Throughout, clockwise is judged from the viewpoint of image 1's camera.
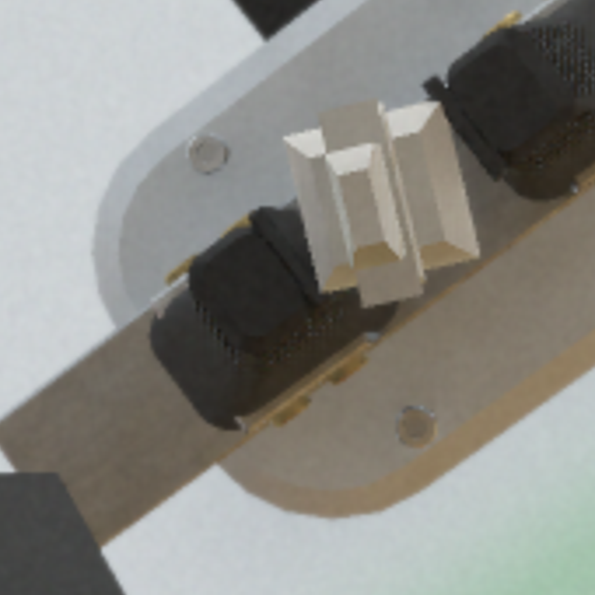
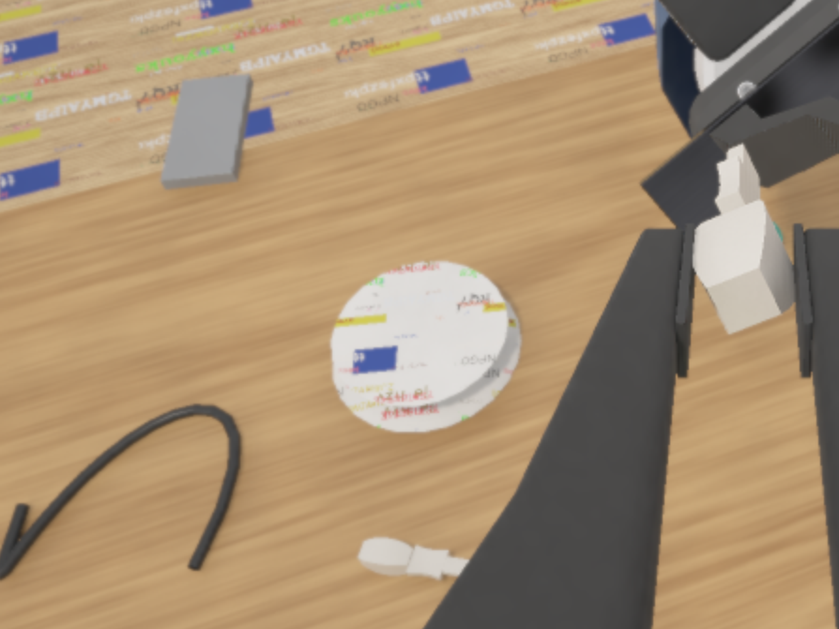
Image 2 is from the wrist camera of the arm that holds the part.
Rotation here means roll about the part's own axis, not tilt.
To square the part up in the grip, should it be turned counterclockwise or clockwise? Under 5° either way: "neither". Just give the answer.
counterclockwise
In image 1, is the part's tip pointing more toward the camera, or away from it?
toward
